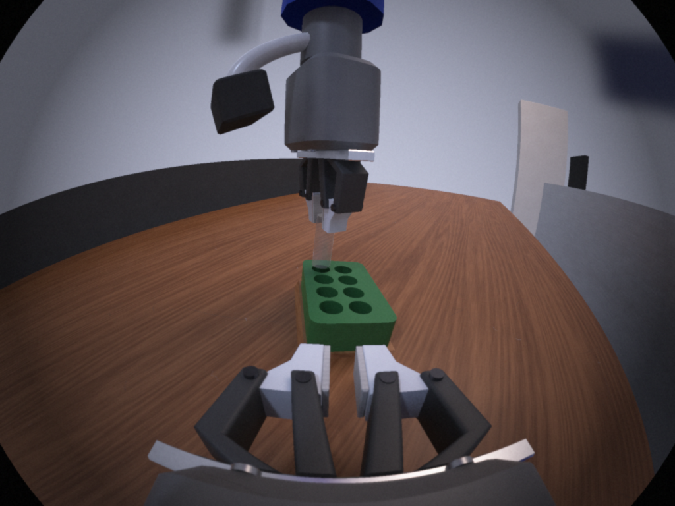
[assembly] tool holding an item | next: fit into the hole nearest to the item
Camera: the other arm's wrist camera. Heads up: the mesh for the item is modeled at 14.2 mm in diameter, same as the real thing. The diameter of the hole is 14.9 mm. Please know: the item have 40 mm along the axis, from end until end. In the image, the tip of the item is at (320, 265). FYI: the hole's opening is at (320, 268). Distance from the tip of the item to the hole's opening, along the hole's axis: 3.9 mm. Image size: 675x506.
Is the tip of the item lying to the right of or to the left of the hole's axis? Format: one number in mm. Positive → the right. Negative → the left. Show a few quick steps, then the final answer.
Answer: Tip at (320, 265), hole at (320, 268)
Gap along the axis ≈ 3.9 mm
Pushed straight in, it lands at (320, 270)
Its miss has a component of 0.3 px to the left
Scale that way ≈ 1.25 px/mm
Offset = 0.3 / 1.25 = 0.2 mm
=> -0.2
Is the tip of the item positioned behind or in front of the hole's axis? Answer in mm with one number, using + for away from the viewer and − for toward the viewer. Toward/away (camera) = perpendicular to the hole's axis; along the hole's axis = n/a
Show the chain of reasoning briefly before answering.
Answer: Tip at (320, 265), hole at (320, 268)
Gap along the axis ≈ 3.9 mm
Pushed straight in, it lands at (320, 270)
Its miss has a component of 1.6 px toward the viewer
Scale that way ≈ 0.52 px/mm
Offset = 1.6 / 0.52 = 3.1 mm
=> -3.1
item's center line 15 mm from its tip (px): (323, 247)
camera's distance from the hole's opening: 19.4 cm
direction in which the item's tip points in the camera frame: [-0.13, 0.92, 0.36]
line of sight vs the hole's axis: 66°
